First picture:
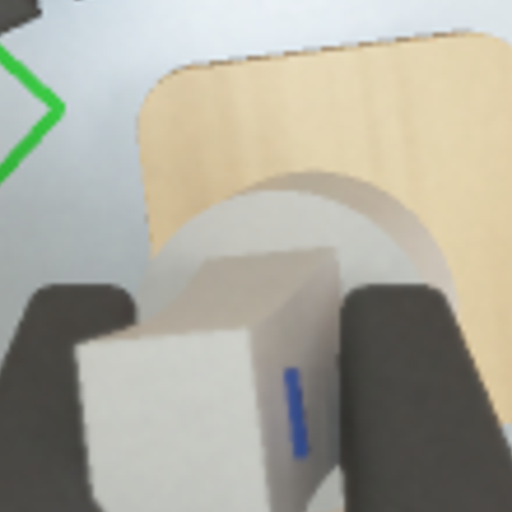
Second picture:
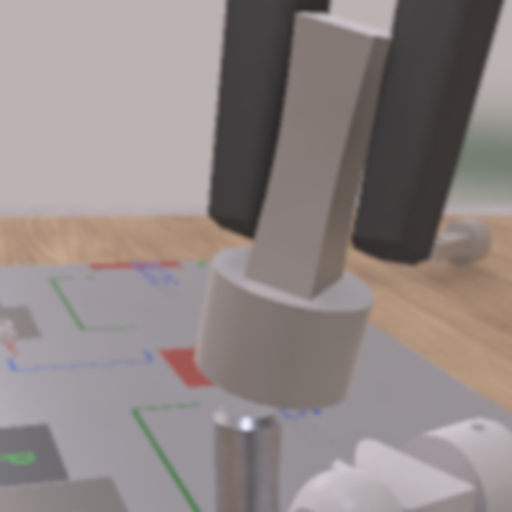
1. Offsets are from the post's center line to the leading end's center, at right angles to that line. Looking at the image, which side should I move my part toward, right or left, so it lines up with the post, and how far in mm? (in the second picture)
Left, 3 mm
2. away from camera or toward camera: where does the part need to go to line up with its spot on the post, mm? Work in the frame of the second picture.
away from camera, 2 mm
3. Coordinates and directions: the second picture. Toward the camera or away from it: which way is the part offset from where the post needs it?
Toward
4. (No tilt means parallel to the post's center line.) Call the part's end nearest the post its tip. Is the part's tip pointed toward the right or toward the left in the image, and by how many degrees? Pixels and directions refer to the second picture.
Toward the left, 10°
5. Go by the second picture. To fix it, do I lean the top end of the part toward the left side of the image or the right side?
Left side
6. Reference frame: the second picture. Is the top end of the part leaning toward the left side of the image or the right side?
Right side
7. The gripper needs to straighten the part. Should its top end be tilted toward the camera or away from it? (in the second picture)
away
